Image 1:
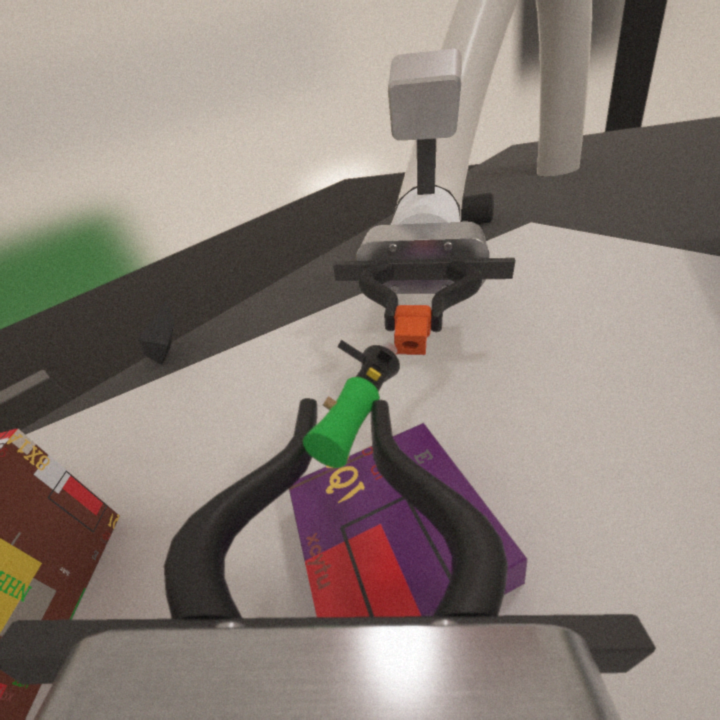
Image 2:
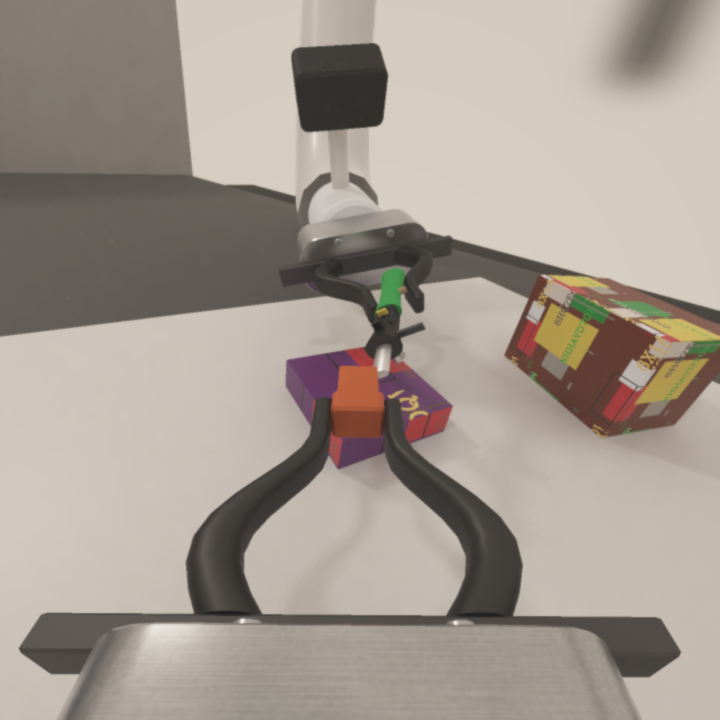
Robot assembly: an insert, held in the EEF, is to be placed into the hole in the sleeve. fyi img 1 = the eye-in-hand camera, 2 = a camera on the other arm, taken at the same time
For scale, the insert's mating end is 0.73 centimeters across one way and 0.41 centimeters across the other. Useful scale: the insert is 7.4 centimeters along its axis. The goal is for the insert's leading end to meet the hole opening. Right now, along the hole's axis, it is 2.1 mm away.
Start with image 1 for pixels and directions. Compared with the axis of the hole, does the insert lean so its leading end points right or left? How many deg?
right, 9 degrees

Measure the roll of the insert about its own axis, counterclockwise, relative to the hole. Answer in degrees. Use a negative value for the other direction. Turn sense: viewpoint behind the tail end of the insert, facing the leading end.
-31

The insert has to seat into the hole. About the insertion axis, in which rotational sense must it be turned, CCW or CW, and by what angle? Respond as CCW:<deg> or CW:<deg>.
CCW:31

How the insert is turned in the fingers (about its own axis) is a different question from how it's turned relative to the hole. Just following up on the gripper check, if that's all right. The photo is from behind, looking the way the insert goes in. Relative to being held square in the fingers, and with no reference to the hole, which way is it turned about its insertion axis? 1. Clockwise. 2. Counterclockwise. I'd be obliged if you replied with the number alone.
1

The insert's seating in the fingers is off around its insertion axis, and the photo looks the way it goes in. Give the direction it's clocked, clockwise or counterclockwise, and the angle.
clockwise, 25°

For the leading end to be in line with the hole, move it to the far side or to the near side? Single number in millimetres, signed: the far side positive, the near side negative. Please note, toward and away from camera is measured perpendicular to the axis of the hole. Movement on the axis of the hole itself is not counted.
-1.3

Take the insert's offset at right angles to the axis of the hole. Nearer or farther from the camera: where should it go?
nearer

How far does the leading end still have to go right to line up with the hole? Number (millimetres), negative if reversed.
8.7

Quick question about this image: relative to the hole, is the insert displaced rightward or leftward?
It's displaced leftward.

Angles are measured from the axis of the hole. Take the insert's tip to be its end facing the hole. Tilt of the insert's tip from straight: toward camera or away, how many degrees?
Away, 10°

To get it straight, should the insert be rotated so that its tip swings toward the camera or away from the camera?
Toward the camera
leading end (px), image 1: [390, 347]
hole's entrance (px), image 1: [409, 345]
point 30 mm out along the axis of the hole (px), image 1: [404, 388]
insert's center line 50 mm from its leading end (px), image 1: [353, 405]
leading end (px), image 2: [380, 374]
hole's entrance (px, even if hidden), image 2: [358, 377]
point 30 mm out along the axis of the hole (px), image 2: [359, 339]
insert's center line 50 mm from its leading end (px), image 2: [389, 302]
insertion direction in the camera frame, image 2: [0.00, 0.56, -0.83]
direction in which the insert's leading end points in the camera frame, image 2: [-0.13, 0.70, -0.70]
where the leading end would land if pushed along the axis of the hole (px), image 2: [380, 377]
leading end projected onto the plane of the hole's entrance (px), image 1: [390, 344]
